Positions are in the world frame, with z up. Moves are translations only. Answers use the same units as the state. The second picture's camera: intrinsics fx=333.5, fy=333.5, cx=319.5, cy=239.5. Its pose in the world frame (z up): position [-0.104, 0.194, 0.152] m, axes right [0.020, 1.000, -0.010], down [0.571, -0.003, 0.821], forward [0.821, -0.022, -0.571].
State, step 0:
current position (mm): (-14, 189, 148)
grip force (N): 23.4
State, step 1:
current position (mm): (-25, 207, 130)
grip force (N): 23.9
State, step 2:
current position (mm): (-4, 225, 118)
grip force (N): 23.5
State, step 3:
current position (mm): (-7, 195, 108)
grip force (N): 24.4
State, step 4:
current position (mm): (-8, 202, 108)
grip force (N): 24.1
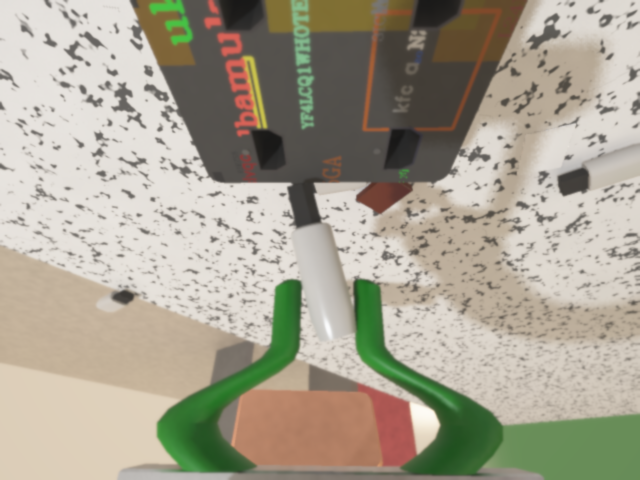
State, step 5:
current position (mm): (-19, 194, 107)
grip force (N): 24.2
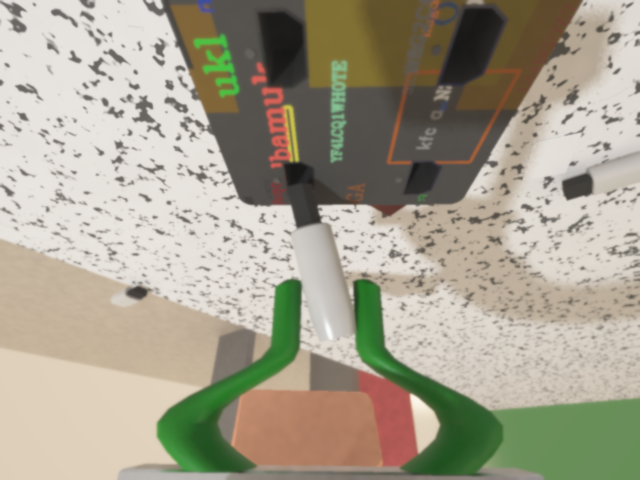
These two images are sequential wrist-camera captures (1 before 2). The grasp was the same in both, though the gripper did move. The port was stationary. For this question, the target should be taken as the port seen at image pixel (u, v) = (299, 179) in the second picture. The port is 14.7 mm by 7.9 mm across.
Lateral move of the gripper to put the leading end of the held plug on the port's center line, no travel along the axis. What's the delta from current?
(-2, 0, 0)
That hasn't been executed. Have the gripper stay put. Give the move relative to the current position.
(0, 0, 0)
